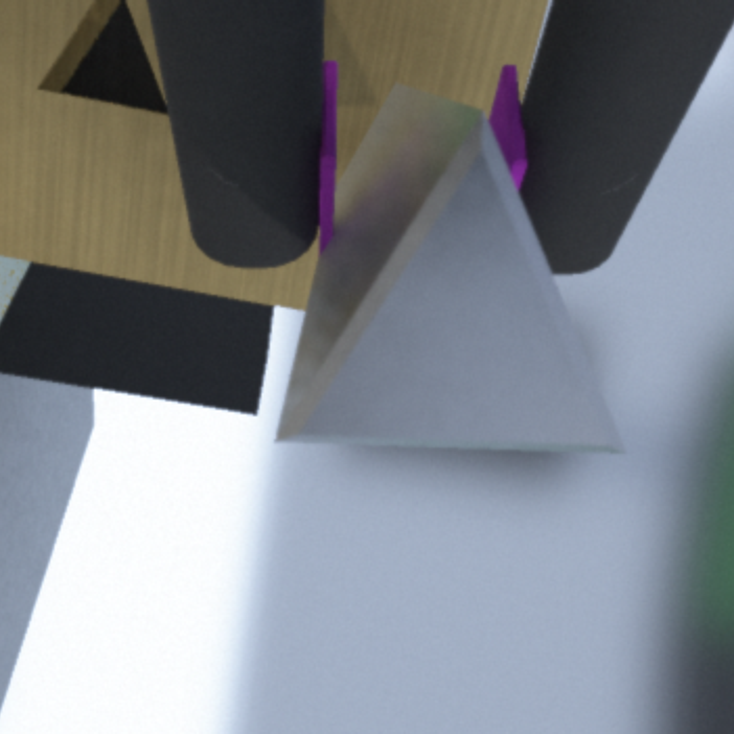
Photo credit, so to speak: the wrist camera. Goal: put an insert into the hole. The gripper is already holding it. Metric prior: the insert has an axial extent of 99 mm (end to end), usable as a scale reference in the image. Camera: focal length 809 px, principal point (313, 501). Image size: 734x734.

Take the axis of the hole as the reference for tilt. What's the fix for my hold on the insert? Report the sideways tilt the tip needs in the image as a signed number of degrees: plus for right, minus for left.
-5°
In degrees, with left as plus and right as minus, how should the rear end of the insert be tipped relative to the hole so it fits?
-5°
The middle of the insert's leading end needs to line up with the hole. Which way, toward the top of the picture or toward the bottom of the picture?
up
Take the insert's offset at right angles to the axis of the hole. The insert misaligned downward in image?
Yes
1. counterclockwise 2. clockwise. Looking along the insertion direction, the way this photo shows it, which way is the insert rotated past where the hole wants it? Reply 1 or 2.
1
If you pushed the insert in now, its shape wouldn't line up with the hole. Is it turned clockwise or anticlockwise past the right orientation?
It's turned anticlockwise past it.
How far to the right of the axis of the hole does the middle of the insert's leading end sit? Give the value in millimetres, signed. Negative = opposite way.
44.1
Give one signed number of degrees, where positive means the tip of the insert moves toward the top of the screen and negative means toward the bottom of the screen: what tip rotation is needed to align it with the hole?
-3
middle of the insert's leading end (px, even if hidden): (391, 155)
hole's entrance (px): (107, 60)
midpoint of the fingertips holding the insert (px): (403, 226)
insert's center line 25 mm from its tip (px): (397, 173)
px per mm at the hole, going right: 6.4
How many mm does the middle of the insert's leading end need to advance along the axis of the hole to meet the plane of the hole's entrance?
Can't tell exactly from nearly end-on: about 3 to 19 mm. A look from the side would help.
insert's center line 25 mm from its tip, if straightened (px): (415, 163)
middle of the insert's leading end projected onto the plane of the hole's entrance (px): (383, 153)
